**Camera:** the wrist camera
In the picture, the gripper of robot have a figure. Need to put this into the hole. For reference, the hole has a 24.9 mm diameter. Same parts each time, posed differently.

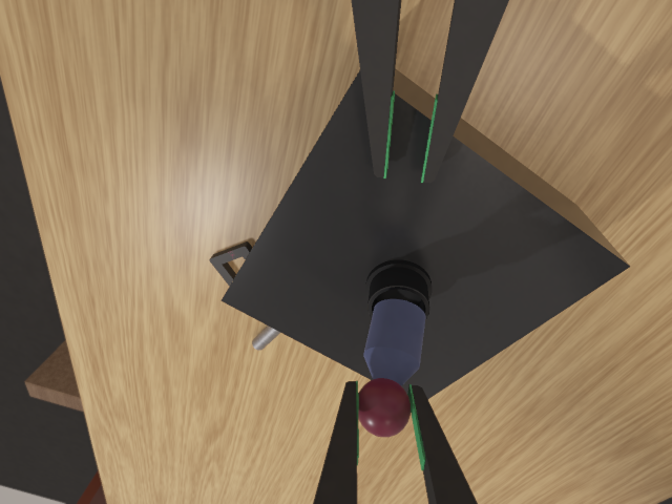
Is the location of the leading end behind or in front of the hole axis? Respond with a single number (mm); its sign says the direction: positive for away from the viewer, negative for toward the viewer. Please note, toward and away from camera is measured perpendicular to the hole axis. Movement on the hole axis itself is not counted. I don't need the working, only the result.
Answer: -3
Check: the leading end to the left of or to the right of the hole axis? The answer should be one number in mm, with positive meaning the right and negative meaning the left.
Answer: 1
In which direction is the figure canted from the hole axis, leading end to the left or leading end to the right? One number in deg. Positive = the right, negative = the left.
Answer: 8

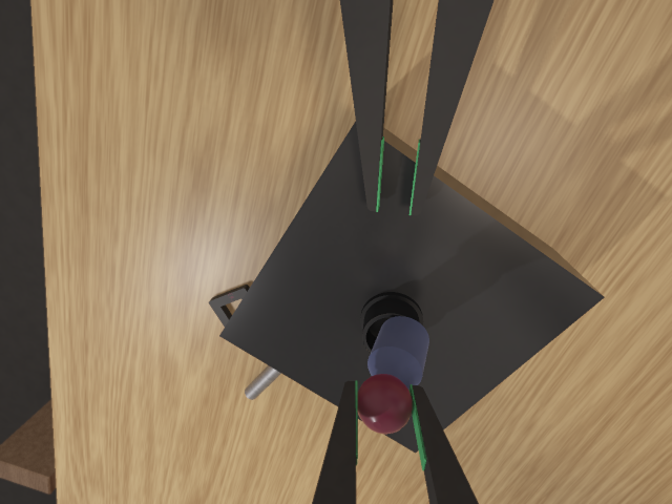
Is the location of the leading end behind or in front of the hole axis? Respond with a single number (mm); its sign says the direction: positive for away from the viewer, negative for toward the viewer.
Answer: -4
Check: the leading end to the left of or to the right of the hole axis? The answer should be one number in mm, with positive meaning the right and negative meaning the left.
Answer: 6
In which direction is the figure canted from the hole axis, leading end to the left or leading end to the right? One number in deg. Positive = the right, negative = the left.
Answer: 12

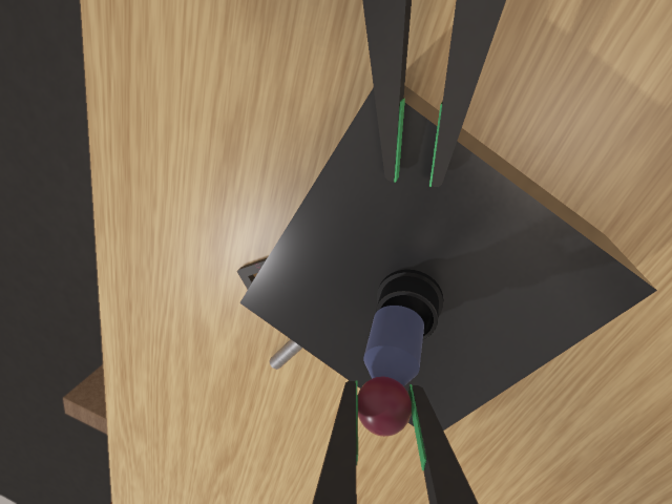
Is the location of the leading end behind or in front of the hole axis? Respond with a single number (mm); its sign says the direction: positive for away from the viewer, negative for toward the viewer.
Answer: 2
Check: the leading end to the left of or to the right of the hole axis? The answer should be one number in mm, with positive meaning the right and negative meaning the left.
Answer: -3

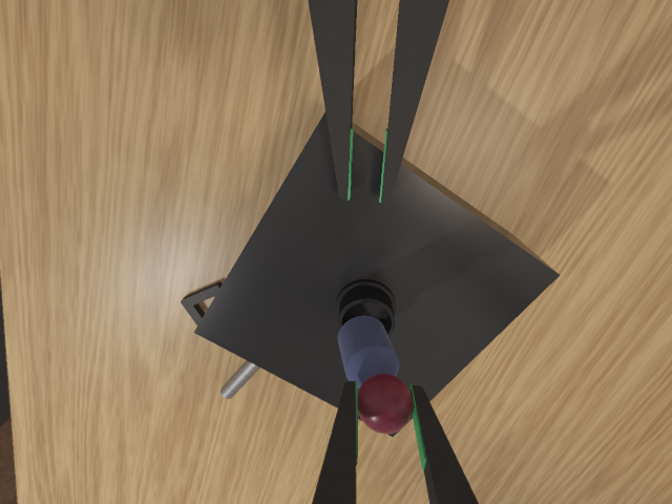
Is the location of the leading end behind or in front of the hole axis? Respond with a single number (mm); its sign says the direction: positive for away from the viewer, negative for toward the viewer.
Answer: 0
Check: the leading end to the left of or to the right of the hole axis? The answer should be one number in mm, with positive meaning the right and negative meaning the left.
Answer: -3
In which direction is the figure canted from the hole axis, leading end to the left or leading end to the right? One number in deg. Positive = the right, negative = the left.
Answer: -10

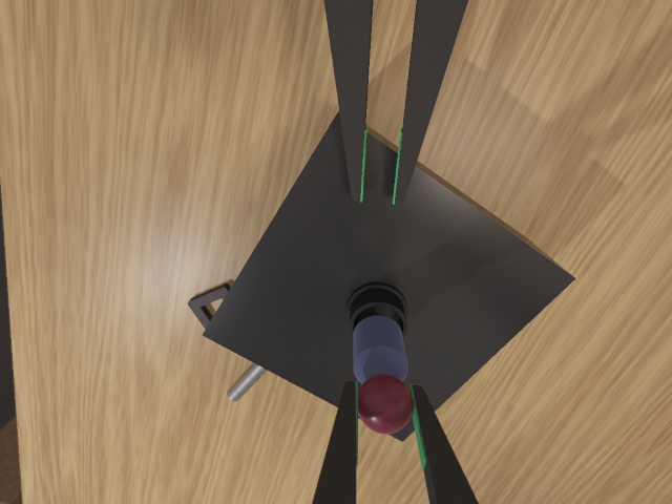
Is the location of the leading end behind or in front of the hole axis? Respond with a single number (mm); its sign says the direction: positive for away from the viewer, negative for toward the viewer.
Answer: 0
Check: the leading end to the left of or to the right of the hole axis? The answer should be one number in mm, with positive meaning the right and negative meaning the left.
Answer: -1
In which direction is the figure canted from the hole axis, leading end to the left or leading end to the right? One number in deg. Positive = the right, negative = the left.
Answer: 0

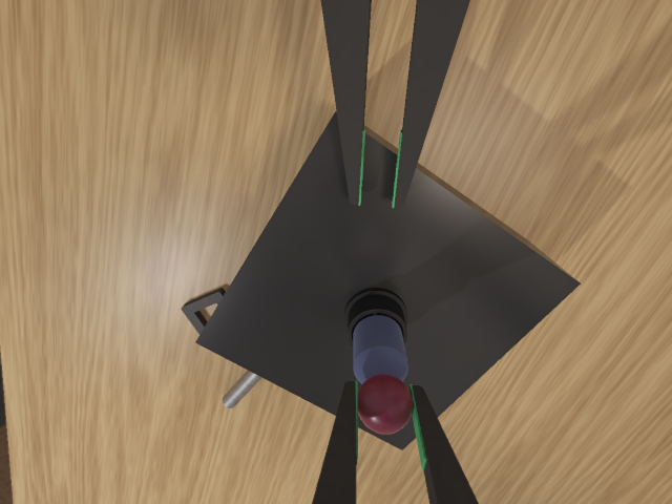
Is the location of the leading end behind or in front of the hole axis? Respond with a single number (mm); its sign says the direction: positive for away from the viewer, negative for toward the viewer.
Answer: 0
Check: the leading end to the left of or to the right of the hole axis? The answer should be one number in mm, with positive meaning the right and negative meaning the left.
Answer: 0
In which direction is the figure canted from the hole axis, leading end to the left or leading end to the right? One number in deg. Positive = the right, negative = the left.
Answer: 0
